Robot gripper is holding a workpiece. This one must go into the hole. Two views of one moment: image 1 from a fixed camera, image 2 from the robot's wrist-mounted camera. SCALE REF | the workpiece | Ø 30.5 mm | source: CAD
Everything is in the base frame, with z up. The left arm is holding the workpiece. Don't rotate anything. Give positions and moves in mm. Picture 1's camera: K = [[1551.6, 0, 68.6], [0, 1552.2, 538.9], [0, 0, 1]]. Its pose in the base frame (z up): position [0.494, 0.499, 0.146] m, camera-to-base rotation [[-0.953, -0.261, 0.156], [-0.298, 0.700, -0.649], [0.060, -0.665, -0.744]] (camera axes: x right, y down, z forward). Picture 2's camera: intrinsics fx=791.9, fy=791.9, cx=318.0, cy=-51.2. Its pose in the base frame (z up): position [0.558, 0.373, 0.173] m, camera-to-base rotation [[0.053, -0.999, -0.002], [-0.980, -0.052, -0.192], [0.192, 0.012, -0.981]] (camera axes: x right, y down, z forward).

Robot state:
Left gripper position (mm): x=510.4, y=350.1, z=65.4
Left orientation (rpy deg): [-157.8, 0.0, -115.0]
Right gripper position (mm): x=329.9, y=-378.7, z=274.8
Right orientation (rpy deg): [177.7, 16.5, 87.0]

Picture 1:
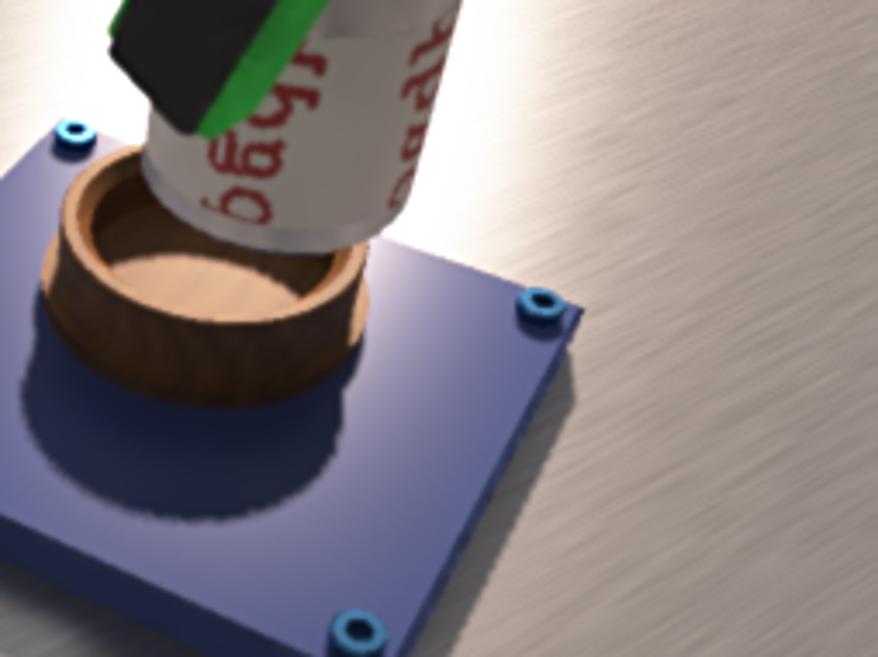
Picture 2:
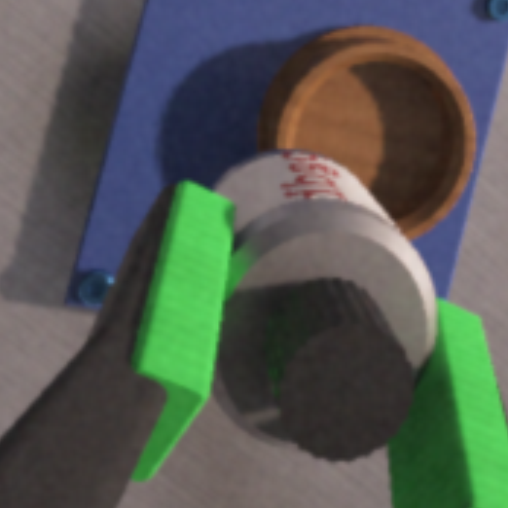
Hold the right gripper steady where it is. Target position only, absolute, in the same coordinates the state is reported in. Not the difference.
x=329.9, y=-378.7, z=274.8

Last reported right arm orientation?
[177.7, 16.5, 87.0]
